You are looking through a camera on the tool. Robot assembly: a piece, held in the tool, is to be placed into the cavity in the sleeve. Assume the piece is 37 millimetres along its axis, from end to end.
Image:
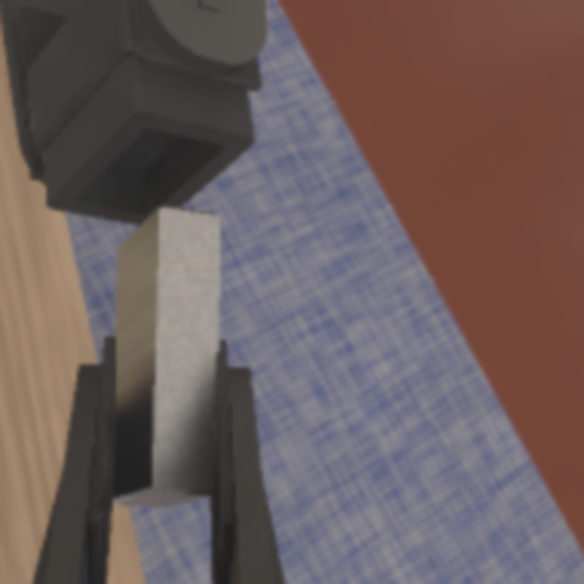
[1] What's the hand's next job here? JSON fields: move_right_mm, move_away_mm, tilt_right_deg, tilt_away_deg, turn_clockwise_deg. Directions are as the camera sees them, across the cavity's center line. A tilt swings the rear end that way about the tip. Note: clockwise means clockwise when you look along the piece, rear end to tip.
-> {"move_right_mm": -1.8, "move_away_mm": 2.8, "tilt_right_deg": 7, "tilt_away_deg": -7, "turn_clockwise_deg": 11}
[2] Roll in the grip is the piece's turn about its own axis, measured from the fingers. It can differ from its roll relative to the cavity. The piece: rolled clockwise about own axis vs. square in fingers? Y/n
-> yes
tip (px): (167, 228)
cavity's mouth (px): (147, 174)
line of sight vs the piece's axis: 70.4 degrees
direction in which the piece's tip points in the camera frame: [0.02, -0.96, 0.27]
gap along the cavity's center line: 10.1 mm
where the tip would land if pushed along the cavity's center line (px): (159, 163)
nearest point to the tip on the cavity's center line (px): (154, 238)
